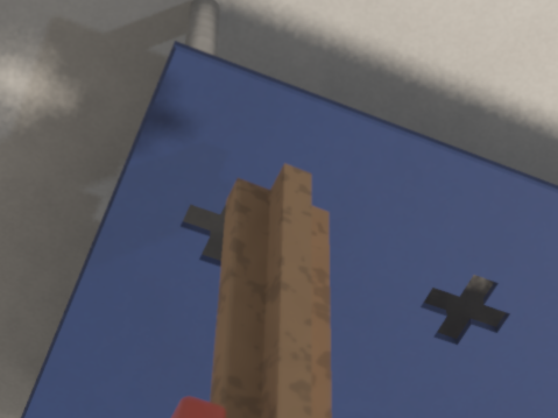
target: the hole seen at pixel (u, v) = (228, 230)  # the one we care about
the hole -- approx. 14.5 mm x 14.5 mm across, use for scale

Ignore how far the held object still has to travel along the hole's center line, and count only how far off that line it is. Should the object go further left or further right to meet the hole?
left
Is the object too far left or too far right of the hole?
right
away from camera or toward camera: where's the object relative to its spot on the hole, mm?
toward camera, 15 mm
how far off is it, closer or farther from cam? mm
closer, 15 mm
